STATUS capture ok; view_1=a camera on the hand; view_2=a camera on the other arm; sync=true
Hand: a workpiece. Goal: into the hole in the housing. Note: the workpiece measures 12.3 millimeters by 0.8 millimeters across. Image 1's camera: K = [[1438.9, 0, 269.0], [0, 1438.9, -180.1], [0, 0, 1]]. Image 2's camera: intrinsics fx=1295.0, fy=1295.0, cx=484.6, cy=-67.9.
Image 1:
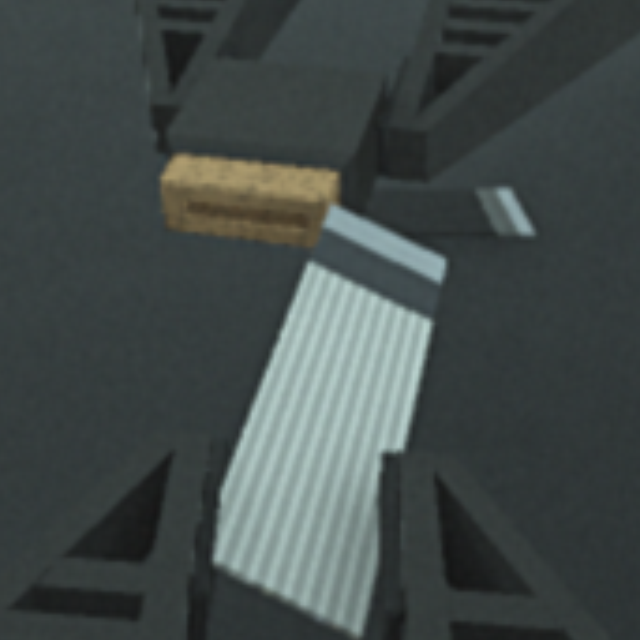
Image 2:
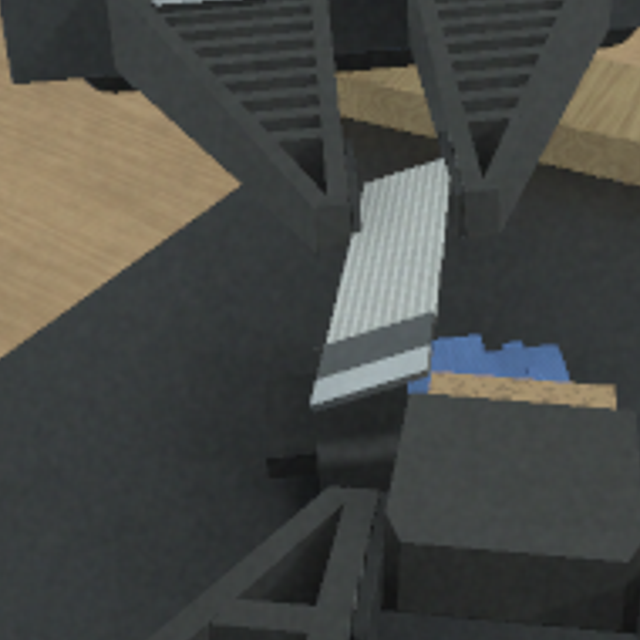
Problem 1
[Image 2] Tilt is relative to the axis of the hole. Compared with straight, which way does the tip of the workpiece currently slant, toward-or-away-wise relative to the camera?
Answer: Away from the camera

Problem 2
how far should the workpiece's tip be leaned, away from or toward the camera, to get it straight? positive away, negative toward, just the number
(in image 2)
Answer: -4°

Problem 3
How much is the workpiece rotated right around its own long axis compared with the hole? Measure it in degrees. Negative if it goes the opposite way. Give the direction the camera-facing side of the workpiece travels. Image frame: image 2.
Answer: -24

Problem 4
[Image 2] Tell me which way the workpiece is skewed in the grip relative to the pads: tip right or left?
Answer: left

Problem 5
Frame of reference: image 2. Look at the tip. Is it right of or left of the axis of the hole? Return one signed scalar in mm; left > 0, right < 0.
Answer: +15

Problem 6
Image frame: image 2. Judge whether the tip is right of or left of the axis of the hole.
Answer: left

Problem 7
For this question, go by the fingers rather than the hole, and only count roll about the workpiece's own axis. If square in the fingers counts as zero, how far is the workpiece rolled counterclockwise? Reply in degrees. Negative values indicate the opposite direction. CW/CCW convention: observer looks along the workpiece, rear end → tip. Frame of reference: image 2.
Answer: -19

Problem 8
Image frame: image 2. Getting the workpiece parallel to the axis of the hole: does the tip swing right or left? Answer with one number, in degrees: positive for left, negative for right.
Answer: +2

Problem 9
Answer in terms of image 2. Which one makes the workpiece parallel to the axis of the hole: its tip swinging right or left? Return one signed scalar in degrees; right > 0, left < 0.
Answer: -2
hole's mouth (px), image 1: [243, 216]
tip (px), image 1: [387, 235]
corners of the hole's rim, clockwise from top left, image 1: [181, 202], [305, 217], [306, 230], [183, 215]
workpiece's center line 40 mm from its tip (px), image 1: [297, 533]
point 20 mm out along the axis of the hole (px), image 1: [178, 347]
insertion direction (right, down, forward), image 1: [0.27, -0.33, 0.90]
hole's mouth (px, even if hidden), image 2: [521, 404]
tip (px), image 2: [369, 391]
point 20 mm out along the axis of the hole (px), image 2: [527, 301]
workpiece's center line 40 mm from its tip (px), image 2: [404, 193]
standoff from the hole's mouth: 0 mm
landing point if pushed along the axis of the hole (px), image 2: [369, 392]
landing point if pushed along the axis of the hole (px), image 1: [387, 233]

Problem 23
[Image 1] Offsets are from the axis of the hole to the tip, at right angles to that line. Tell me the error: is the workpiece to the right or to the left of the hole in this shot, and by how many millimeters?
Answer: To the right, 14 millimeters

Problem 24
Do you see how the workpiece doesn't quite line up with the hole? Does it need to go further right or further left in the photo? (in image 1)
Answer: It needs to go further left.
